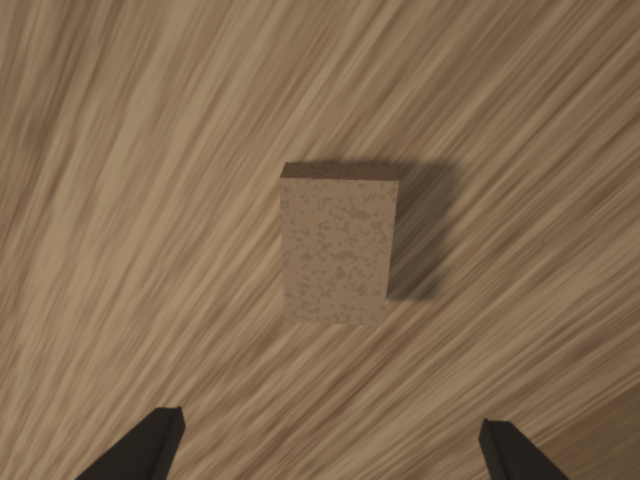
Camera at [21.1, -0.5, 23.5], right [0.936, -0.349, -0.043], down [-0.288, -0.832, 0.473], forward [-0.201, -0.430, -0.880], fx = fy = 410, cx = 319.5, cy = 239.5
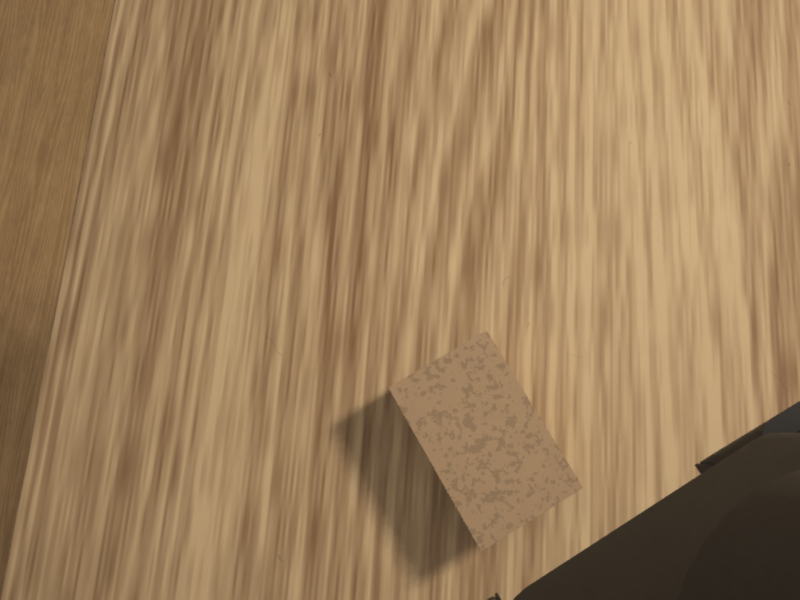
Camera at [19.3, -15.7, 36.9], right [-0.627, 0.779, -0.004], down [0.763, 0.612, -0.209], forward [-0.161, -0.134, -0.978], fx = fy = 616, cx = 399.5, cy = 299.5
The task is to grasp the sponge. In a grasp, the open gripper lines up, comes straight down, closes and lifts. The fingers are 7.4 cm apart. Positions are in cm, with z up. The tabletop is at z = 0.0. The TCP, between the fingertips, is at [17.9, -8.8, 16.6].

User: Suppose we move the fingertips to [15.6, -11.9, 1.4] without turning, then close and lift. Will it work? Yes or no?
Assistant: No
